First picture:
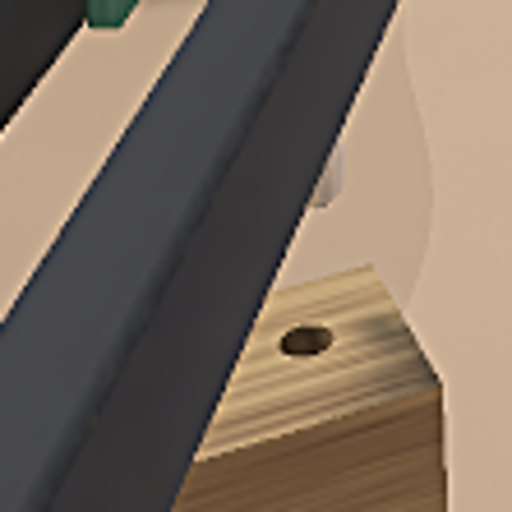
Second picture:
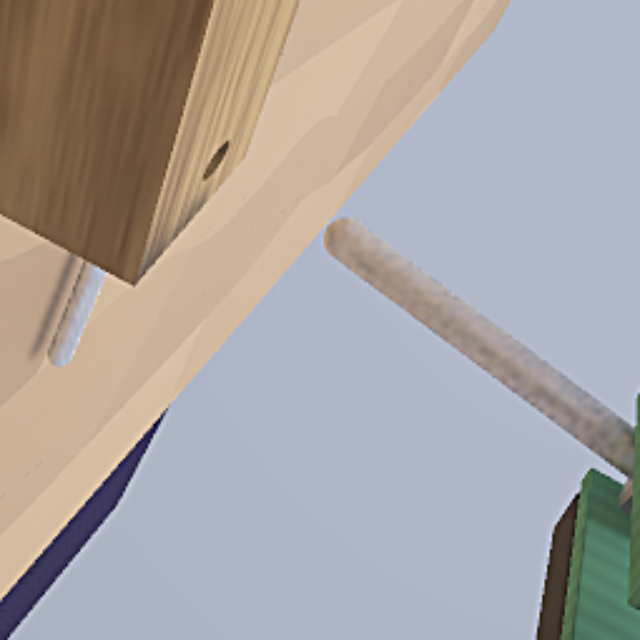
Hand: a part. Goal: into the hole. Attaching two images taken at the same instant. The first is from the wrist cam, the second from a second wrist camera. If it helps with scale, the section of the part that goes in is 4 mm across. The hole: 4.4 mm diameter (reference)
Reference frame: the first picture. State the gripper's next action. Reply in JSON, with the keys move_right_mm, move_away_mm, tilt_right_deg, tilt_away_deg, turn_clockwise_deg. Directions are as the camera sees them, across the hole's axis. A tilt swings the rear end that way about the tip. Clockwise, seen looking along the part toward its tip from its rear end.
{"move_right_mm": -1.6, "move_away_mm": -1.6, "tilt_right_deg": -1, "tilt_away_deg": 11, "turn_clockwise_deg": 0}
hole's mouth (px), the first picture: (306, 341)
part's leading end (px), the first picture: (318, 201)
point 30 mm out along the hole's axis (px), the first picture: (285, 5)
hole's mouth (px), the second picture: (216, 160)
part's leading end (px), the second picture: (328, 226)
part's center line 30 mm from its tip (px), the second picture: (582, 415)
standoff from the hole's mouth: 11.6 mm
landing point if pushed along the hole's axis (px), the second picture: (219, 165)
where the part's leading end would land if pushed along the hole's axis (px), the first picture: (326, 326)

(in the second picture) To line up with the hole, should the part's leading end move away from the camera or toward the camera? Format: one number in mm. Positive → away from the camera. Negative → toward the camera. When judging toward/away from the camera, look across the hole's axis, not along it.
-2.3

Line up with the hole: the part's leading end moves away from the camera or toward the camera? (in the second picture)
toward
